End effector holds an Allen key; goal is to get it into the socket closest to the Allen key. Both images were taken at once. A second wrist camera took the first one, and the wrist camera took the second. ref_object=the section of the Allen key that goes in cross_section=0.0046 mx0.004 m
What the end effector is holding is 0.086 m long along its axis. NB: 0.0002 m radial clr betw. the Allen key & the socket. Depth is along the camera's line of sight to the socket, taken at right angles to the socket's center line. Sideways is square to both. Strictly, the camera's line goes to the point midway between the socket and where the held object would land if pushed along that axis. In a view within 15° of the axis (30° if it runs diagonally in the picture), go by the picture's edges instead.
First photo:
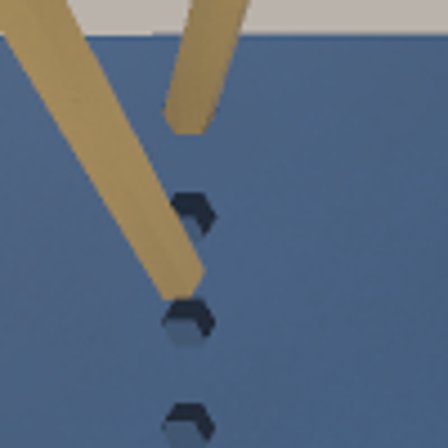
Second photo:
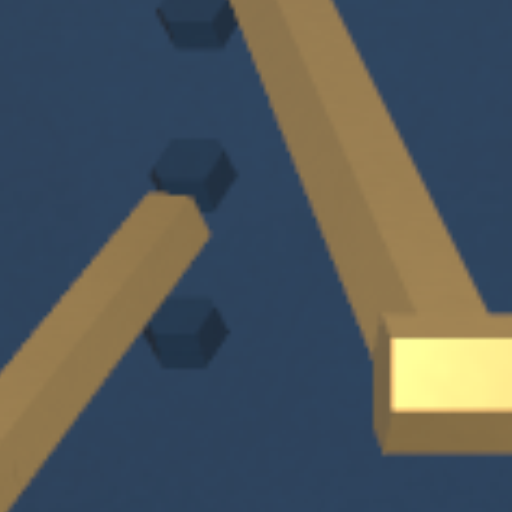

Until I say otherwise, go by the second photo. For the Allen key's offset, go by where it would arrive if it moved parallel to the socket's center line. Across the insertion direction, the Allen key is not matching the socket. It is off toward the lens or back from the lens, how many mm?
Toward the lens, 1.0 mm.
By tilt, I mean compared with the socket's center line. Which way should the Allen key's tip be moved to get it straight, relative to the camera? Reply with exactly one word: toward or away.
toward
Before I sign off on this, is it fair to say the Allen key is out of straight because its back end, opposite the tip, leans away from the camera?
No
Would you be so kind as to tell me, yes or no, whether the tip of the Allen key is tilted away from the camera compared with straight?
Yes
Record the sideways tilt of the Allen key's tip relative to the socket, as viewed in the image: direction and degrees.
Right, 18°
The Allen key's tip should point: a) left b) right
a
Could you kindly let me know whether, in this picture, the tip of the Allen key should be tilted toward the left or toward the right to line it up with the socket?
The tip should be tilted toward the left.
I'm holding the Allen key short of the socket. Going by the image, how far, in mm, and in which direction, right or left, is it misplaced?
2.0 mm, left
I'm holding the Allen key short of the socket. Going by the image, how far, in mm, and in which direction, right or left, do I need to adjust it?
2.0 mm, right
